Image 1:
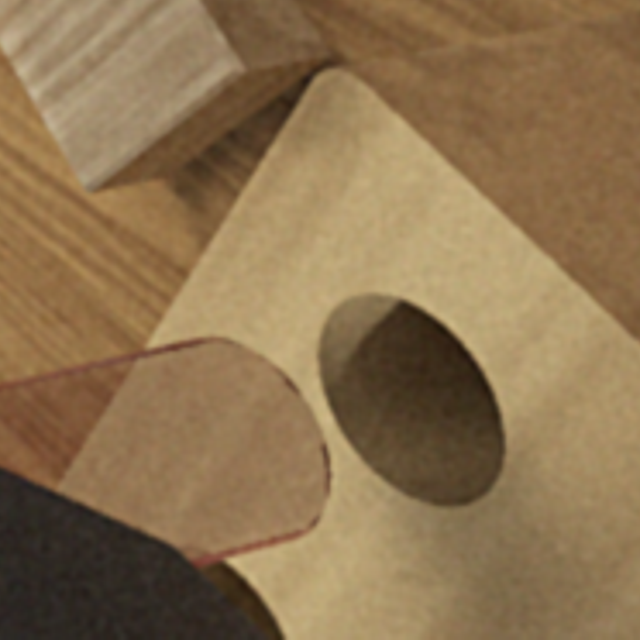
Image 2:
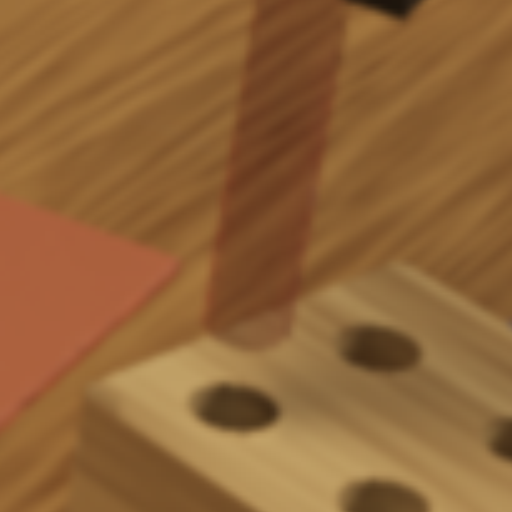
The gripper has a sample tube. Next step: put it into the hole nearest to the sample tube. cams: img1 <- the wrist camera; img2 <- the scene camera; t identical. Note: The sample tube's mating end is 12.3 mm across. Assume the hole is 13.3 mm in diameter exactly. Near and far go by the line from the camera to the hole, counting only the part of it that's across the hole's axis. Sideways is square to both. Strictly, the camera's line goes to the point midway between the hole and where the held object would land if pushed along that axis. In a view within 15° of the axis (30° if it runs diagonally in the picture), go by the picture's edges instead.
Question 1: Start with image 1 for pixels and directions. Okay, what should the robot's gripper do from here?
It's lined up and straight, so slide it straight in.
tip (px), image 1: x=253, y=434
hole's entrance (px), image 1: x=407, y=398
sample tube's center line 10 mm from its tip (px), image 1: x=125, y=466
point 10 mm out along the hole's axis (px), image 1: x=285, y=428
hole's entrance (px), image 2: x=233, y=407
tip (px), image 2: x=245, y=329
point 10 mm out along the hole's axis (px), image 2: x=244, y=346
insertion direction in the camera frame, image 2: [-0.07, 0.77, 0.63]
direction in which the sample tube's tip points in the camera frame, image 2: [-0.07, 0.77, 0.63]
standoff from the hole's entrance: 13 mm
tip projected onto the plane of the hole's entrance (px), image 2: x=232, y=407
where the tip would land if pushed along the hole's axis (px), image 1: x=408, y=396
